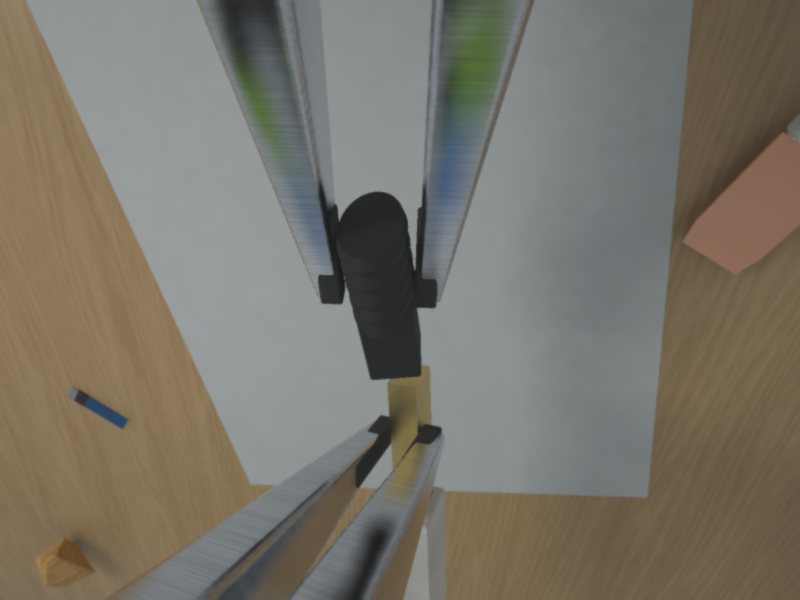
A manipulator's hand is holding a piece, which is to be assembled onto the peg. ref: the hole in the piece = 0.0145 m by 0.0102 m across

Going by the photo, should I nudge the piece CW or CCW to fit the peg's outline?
Nudge it 19° CW.
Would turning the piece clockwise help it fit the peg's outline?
Yes.
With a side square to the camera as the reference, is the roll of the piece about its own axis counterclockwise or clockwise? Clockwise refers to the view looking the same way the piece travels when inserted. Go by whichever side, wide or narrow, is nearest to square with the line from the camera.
Clockwise
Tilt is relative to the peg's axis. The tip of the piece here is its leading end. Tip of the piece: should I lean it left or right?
Left.
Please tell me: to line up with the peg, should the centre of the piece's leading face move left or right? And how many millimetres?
Right, 3.6 mm
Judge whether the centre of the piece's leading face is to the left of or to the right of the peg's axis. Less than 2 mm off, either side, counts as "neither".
Left
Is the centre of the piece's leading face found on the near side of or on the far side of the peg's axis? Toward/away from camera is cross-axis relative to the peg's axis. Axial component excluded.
Near side
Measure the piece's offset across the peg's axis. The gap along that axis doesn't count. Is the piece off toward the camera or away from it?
toward
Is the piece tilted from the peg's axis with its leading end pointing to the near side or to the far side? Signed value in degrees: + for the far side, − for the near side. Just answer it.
17
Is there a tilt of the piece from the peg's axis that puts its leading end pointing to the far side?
Yes
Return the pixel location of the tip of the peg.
[409, 374]
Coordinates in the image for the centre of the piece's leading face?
[396, 355]
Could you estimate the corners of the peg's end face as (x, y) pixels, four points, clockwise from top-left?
[403, 361], [430, 366], [415, 388], [387, 383]
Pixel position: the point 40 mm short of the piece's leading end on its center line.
[375, 245]
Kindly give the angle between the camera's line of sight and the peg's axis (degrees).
59°
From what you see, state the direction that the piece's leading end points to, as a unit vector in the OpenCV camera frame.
[0.13, 0.77, 0.63]
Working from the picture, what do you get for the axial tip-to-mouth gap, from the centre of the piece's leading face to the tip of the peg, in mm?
8.2 mm
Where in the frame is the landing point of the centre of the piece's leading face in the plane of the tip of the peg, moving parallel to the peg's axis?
[397, 378]
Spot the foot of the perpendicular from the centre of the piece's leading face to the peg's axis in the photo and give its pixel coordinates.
[408, 351]
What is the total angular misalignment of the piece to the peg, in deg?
17°
